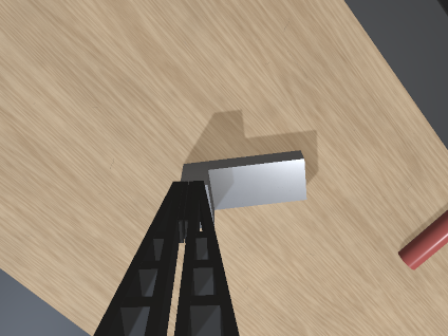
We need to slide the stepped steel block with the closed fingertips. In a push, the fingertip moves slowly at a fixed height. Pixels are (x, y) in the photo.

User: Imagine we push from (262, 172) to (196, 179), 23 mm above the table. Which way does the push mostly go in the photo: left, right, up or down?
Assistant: left

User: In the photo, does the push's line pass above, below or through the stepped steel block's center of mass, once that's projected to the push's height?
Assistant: Above it

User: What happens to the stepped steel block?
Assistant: It slides, and turns counterclockwise by about 10° (seen from above).
